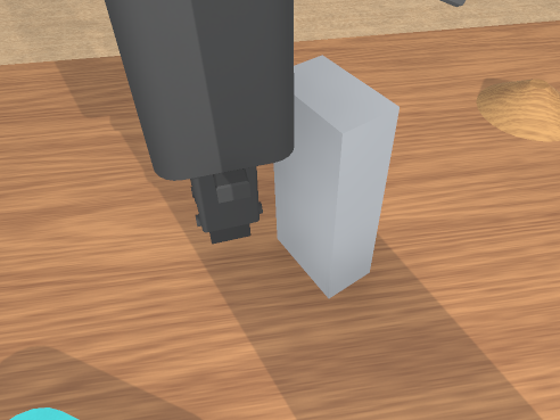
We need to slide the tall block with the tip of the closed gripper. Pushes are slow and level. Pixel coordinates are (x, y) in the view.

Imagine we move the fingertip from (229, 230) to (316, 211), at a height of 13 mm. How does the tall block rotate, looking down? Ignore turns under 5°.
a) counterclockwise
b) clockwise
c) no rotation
b
